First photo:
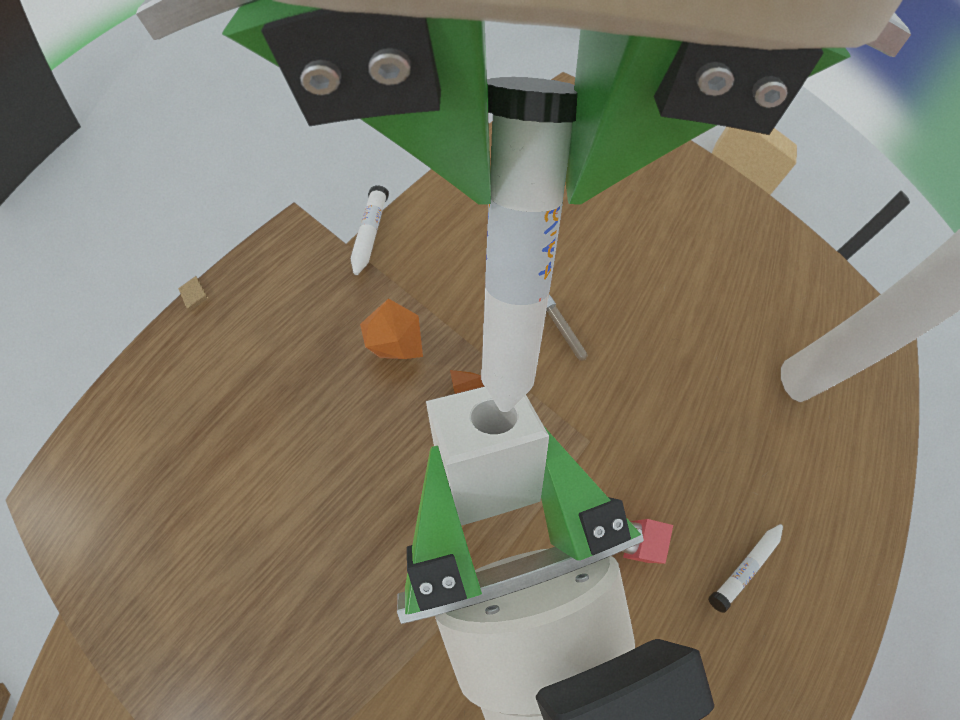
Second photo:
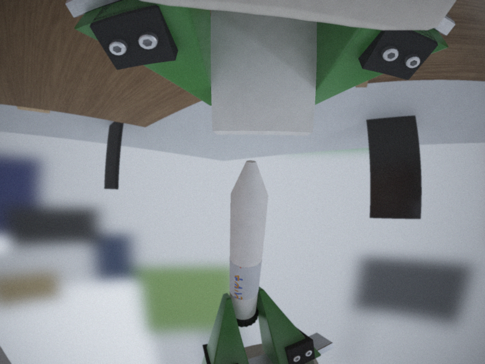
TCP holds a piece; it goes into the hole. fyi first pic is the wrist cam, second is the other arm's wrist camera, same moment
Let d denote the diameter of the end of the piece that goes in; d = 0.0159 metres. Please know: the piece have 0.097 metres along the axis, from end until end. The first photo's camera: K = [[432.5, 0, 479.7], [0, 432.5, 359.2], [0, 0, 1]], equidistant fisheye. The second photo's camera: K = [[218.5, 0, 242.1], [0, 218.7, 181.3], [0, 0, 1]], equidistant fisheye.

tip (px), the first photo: [504, 407]
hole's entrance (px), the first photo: [494, 415]
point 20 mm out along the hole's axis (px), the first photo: [493, 374]
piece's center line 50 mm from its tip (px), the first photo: [518, 278]
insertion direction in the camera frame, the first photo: [0.04, 0.76, 0.65]
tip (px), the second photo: [251, 161]
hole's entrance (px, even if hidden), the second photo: [253, 128]
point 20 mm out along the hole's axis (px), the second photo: [252, 172]
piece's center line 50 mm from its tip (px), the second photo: [245, 260]
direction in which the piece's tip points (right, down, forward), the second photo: [0.04, -0.94, -0.33]
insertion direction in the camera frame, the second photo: [0.00, -0.91, -0.42]
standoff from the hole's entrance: 0.012 m
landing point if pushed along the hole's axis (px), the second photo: [251, 132]
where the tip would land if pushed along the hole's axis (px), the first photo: [504, 431]
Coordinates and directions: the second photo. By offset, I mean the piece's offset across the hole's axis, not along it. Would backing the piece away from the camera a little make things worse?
No
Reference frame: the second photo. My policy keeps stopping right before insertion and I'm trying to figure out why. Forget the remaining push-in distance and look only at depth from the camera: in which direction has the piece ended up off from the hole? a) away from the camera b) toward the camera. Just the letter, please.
b
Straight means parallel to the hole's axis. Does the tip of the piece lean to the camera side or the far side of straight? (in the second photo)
It leans to the far side, by 6°.
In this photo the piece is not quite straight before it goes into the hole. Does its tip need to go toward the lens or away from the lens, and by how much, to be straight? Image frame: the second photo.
Toward the lens, 6°
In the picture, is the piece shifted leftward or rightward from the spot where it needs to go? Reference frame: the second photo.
It's shifted leftward.
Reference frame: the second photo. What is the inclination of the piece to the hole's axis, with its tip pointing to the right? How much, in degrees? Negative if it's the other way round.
2
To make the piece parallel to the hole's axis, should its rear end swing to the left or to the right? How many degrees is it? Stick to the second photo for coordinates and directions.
right, 2°
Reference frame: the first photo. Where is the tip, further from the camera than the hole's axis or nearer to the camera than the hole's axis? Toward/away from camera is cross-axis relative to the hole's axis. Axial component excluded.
nearer
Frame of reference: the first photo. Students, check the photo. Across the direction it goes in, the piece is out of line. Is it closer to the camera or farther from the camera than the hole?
Closer
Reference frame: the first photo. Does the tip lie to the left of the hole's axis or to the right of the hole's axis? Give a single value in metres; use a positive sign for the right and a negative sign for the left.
0.004
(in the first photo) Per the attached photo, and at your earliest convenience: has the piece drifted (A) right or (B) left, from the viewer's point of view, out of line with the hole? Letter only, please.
A
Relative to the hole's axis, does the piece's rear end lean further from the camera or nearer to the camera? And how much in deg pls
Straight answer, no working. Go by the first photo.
nearer, 4°
